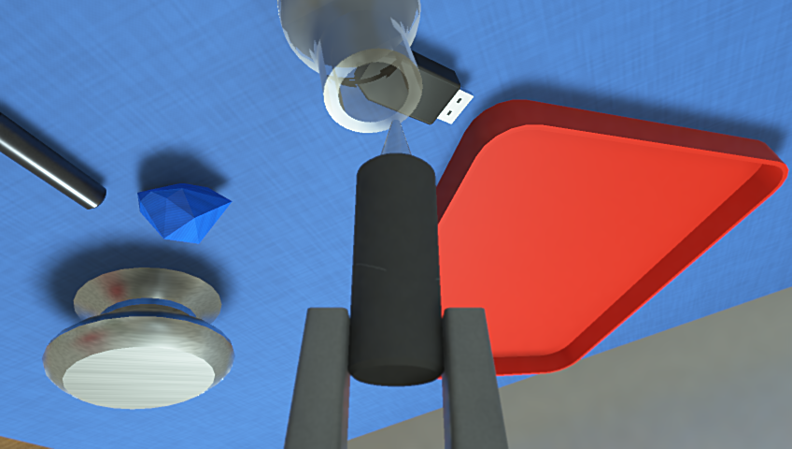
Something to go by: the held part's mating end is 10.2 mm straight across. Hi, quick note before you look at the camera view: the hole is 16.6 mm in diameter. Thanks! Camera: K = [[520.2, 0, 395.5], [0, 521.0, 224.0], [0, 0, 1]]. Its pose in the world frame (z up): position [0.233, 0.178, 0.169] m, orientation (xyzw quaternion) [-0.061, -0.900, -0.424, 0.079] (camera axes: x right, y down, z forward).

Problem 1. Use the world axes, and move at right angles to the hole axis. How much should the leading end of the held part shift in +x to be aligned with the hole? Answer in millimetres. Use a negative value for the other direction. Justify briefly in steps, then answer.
Move right ≈ -3.1 mm, along [-0.99, -0.17, 0.00]
Move away from the camera ≈ -9.8 mm, along [-0.17, 0.99, 0.00]
x: -3.1 × -0.99 + -9.8 × -0.17 = 4.7 mm
So: +4.7
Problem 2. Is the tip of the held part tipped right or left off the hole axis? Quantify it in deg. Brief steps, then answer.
Tip at [396, 122]
50 mm back along its center line: [396, 317]
If it were straight, that would be at [448, 293]
The difference has a component of 58.3 px left
At about 5.23 px/mm, that's 58.3 / 5.23 = 11.1 mm
Its tail end leans asin(11.1 / 50) = 13° that way, so its tip points right
So: 13° right
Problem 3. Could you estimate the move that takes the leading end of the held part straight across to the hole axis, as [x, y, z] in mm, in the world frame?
[4.8, -9.1, 0.0]
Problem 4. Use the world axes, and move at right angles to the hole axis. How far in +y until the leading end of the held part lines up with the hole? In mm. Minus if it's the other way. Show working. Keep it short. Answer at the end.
Move right ≈ -3.1 mm, along [-0.99, -0.17, 0.00]
Move away from the camera ≈ -9.8 mm, along [-0.17, 0.99, 0.00]
y: -3.1 × -0.17 + -9.8 × 0.99 = -9.2 mm
So: -9.2
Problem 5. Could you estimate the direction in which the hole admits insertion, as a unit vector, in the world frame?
[0.00, 0.00, -1.00]
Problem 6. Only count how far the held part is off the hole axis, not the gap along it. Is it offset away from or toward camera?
Away
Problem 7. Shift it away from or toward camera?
Toward
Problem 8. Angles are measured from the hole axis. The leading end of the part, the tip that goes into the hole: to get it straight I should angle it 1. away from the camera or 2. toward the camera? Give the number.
1
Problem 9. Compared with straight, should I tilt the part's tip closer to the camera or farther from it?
Farther from the camera.
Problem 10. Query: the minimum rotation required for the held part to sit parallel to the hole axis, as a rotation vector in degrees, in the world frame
[9, -12, 0]
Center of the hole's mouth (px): [373, 93]
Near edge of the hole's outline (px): [364, 63]
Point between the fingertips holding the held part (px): [396, 321]
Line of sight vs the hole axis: 37°
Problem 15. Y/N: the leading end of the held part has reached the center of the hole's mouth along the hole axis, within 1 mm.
Yes
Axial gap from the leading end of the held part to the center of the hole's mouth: 0.4 mm
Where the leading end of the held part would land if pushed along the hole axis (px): [395, 121]
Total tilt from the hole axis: 15°
